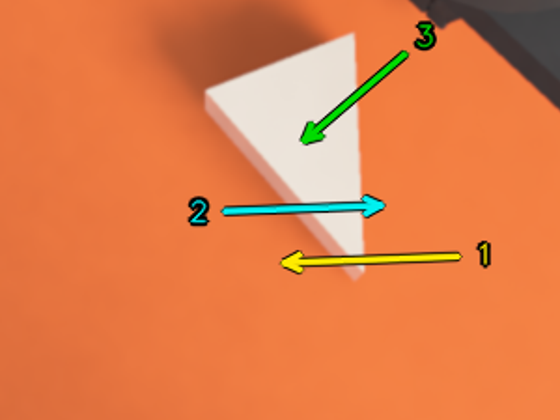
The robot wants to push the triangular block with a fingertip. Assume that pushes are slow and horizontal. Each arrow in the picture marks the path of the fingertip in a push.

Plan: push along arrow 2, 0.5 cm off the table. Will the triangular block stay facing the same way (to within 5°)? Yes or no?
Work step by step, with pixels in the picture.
The push goes from (225, 211) to (380, 205).
In the picture, it goes mostly right.
The center of mass is at (304, 140). Projected to the push's height, it's at (302, 146).
The push's line passes below the center of mass.
Pushing right, below the center of mass, turns it counterclockwise.
Answer: No
